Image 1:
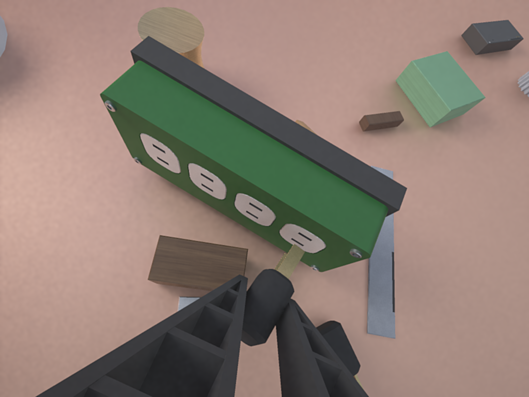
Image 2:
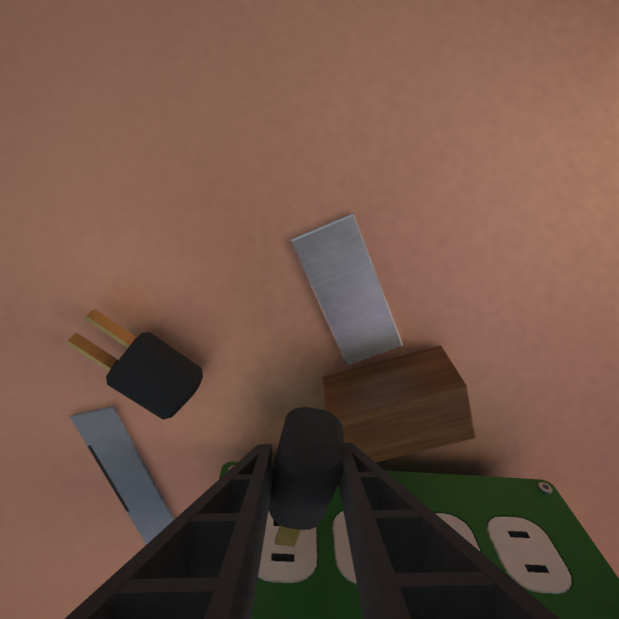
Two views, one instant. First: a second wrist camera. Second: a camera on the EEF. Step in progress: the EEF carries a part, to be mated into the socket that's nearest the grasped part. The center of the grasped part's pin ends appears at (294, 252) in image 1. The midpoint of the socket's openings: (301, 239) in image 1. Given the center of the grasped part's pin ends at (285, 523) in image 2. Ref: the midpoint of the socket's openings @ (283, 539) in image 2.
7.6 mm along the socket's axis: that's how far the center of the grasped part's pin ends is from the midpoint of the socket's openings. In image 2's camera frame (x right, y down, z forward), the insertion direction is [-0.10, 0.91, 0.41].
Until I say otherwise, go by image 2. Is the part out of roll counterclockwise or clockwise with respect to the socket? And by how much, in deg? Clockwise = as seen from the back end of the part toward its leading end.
0°
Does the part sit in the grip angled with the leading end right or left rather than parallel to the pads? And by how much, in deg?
12° left
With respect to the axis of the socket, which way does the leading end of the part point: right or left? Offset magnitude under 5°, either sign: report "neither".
left
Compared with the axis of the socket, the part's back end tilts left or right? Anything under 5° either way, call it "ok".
right
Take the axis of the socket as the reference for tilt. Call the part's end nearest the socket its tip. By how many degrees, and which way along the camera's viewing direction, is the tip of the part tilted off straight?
11° away from the camera
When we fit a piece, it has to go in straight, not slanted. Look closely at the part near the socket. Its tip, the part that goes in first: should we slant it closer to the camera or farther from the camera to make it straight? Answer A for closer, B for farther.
A
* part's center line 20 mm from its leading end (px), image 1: (274, 284)
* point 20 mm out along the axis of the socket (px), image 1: (283, 274)
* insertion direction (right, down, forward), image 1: [0.48, -0.78, 0.40]
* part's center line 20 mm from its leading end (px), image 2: (297, 490)
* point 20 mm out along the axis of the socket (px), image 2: (288, 496)
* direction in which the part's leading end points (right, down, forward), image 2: [-0.21, 0.79, 0.57]
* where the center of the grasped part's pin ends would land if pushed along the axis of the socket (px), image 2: (283, 539)
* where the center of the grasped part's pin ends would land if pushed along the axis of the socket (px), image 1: (301, 239)
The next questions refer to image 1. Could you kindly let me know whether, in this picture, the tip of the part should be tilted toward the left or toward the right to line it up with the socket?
The tip should be tilted toward the left.
